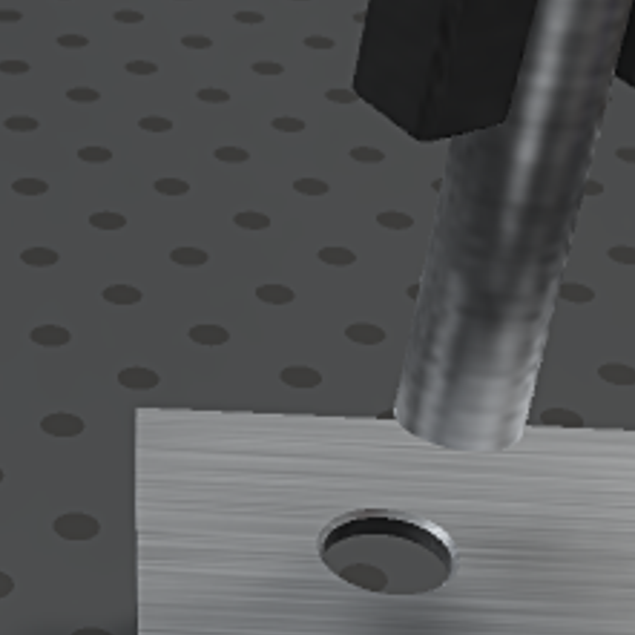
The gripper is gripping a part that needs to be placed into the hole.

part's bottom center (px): (458, 420)
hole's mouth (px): (388, 550)
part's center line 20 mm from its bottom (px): (512, 188)
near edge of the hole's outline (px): (380, 589)
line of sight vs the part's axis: 65 degrees
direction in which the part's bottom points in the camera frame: [-0.09, 0.81, 0.58]
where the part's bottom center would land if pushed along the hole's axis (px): (434, 535)

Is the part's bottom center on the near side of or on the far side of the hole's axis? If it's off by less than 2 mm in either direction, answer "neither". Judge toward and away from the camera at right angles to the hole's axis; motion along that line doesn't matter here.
far side

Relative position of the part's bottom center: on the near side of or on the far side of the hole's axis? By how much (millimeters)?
far side, 3.3 mm

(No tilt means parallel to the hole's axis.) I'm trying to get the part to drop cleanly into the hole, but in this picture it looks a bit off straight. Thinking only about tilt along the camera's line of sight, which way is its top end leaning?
Away from the camera

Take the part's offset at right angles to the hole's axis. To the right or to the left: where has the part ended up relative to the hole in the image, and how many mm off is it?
To the right, 3.6 mm

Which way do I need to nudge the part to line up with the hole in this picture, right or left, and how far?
Left, 3.6 mm
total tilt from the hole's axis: 7 degrees
